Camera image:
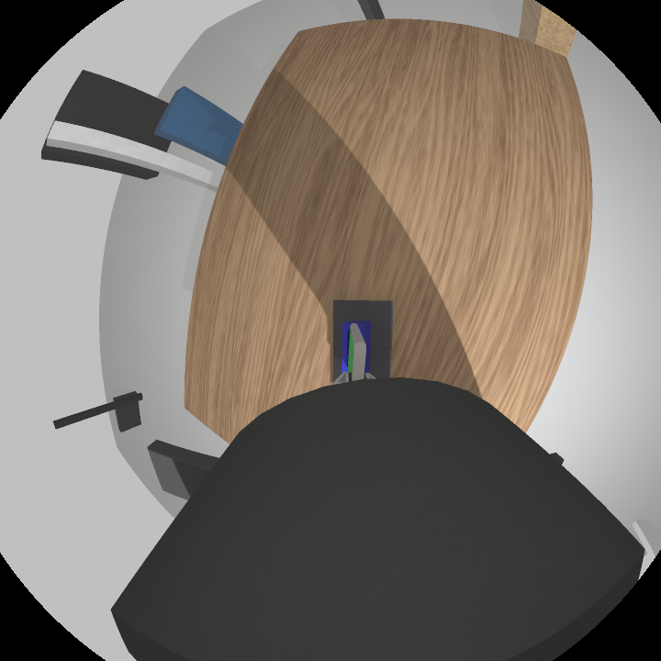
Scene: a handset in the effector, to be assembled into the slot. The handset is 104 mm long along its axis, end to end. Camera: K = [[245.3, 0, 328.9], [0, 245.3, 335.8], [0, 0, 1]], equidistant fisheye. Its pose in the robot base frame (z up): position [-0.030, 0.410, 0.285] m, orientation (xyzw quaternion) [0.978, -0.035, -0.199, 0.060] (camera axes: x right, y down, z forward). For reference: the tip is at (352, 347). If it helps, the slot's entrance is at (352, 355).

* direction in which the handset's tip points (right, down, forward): [0.06, -0.16, 0.99]

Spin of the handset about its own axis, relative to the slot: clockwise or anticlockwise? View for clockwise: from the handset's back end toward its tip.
clockwise

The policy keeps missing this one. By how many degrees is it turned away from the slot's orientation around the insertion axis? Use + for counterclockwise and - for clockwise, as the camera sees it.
-3°
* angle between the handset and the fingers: 0 degrees

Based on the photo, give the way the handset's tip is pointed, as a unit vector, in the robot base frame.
[-0.32, 0.05, -0.95]
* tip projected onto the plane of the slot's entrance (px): (353, 347)

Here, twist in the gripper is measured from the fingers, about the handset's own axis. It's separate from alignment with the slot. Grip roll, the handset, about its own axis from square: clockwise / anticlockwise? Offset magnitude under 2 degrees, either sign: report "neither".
neither
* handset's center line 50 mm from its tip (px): (354, 360)
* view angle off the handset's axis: 12 degrees
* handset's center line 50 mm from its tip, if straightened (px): (334, 358)

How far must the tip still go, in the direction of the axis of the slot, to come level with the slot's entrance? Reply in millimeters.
Hard to tell at this size: roughly 0 to 13 mm. A closer look would help.

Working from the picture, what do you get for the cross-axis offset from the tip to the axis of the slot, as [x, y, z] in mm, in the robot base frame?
[-1.8, -7.9, 0.0]

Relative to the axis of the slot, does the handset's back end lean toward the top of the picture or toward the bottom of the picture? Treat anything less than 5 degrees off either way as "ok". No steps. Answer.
ok

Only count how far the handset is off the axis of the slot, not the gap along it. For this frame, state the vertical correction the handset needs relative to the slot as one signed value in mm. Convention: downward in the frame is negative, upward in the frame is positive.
-8.1 mm

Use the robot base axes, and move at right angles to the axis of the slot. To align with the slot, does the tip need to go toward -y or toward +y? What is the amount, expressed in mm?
-y, 7.9 mm

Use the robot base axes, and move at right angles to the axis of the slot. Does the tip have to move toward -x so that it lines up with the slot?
yes
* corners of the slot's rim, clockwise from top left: (347, 328), (357, 329), (356, 380), (346, 379)

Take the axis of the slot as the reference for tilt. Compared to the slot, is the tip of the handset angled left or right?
Left.
